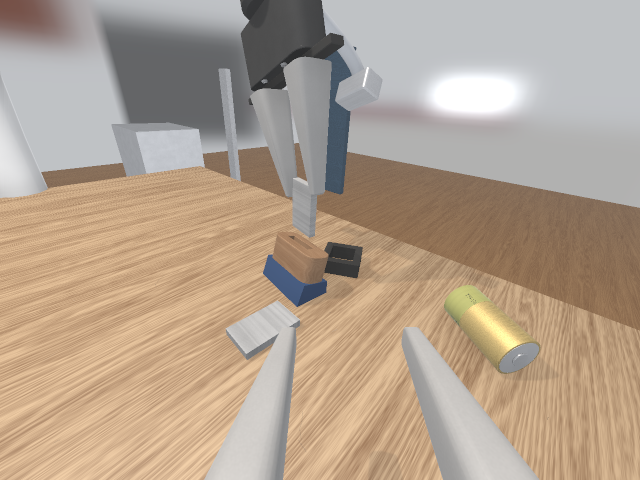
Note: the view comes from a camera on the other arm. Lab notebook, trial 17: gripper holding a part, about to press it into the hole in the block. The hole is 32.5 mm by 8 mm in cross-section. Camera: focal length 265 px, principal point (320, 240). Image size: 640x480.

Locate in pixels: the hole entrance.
(300, 242)
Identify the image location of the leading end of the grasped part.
(303, 230)
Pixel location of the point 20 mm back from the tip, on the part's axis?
(303, 212)
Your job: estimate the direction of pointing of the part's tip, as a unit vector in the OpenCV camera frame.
[-0.06, 0.87, 0.48]
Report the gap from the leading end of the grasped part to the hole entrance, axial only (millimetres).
9.4
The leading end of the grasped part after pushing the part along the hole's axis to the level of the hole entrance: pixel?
(301, 239)
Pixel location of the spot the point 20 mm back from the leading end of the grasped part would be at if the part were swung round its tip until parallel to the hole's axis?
(307, 211)
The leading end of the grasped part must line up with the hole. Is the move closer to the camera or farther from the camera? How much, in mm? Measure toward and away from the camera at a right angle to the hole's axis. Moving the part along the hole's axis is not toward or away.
Unclear from this view: somewhere between 15.0 mm closer and 2.0 mm closer. I'd look again from closer, or from another side.
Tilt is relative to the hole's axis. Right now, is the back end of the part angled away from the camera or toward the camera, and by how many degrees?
Toward the camera, 10 degrees
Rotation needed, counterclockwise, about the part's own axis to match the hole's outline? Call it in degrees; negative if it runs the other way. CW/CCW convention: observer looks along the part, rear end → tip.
3
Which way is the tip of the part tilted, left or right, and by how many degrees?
Right, 10 degrees
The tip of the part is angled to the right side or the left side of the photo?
It is angled to the right side.
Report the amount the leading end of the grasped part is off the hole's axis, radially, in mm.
8.4
